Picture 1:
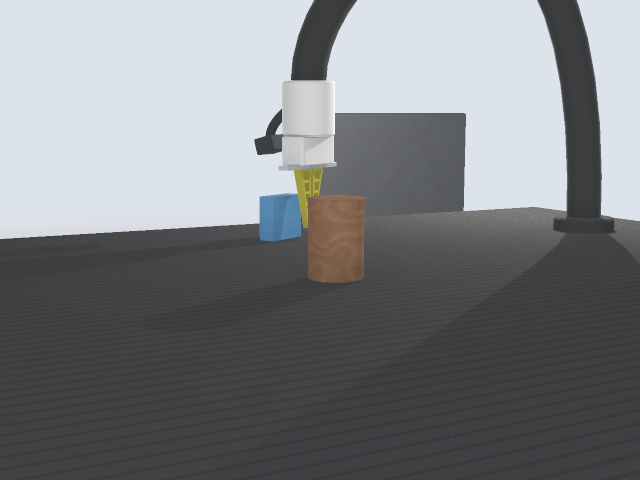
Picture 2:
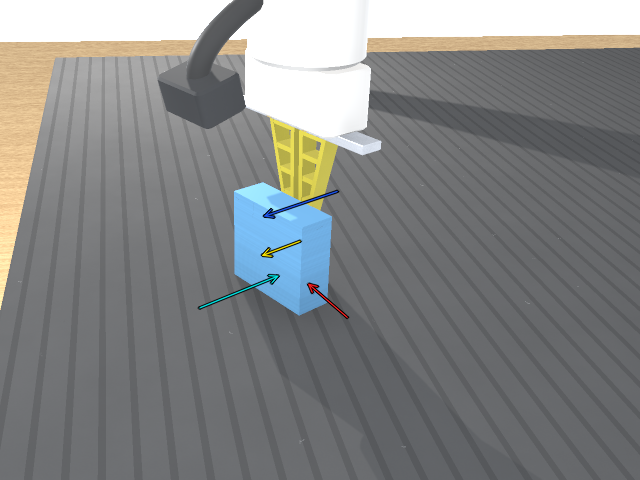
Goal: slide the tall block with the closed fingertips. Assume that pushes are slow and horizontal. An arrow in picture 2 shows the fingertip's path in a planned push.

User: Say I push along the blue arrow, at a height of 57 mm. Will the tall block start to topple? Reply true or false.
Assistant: true
